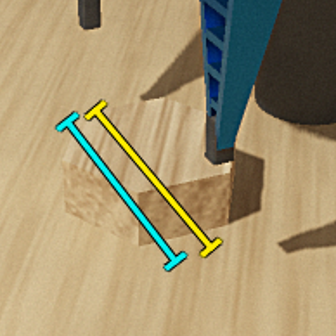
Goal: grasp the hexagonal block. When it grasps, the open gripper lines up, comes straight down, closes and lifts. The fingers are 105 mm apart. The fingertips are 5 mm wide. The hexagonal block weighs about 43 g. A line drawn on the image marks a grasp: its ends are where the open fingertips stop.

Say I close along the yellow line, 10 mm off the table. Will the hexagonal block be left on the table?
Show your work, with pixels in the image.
Open fingertips: (95, 110) and (211, 247)
Way in: clear.
The fingers overlap it by 13 mm from their tips.
Width at the pads: 60 mm
Once gripped, the pads press on it head-on.
Weight: about 43 g
Center of mass: (152, 167), 2 mm horizontally from the middle of where it's gripped
The pads can hold that.
Answer: No.
